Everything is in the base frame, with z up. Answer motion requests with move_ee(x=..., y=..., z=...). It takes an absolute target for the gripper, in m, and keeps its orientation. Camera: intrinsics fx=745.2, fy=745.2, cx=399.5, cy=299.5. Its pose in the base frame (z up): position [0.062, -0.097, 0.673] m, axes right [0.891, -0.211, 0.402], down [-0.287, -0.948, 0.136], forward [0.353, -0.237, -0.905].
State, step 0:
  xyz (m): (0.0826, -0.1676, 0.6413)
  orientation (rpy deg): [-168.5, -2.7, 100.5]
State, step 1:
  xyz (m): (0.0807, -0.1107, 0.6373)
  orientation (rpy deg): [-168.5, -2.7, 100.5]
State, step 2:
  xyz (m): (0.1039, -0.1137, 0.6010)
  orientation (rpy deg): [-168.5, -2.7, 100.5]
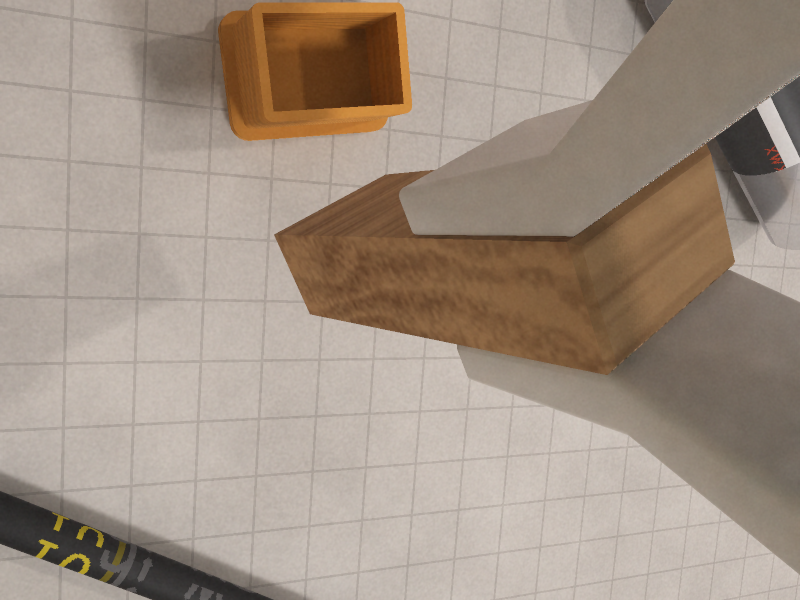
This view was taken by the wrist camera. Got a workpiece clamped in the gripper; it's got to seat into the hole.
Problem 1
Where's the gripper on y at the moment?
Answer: -0.1137 m
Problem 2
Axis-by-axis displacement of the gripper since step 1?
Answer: (0.0232, -0.0030, -0.0363)
